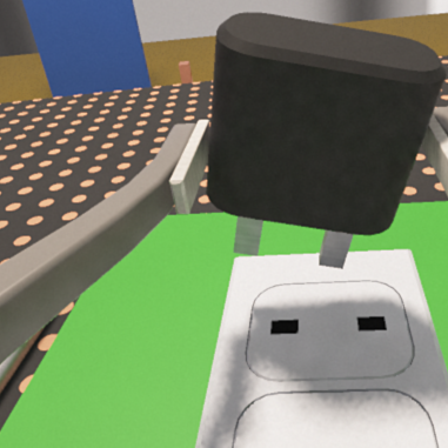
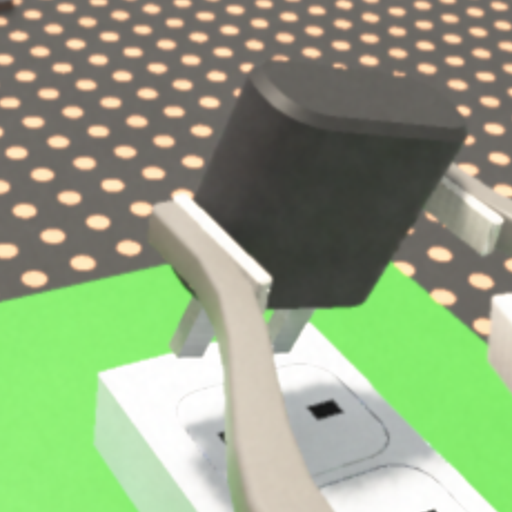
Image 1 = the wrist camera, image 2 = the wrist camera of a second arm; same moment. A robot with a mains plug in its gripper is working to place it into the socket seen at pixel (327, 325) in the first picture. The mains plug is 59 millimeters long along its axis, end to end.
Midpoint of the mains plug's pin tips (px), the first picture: x=288, y=256
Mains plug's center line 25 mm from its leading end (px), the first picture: x=304, y=180
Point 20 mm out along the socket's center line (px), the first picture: x=324, y=262
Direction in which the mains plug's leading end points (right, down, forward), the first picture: [-0.16, 0.81, 0.57]
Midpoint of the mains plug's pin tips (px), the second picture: x=229, y=351
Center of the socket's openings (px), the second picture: x=281, y=422
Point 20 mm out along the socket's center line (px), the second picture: x=298, y=347
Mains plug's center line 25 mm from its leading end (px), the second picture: x=281, y=254
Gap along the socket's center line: 14.5 mm
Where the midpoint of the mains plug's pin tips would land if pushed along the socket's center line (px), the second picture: x=220, y=405
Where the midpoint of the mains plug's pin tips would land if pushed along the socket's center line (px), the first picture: x=292, y=299
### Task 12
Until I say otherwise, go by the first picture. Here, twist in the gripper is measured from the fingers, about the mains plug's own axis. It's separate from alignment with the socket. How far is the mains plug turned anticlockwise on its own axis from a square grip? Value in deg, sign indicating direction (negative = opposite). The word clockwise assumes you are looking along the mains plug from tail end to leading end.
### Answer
-3
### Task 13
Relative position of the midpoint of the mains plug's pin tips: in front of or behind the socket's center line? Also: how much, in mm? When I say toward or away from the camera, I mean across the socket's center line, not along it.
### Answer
10.3 mm behind
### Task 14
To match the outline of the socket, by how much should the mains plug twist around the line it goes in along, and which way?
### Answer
Anticlockwise, 2°.
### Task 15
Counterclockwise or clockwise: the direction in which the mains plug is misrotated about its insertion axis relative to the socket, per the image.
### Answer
clockwise
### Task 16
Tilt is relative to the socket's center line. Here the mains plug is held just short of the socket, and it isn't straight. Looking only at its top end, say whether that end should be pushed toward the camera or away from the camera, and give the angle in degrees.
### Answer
Away from the camera, 9°
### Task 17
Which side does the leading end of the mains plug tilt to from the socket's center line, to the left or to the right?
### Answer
Left
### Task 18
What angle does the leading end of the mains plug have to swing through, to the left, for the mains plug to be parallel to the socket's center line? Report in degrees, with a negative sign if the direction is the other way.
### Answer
-13
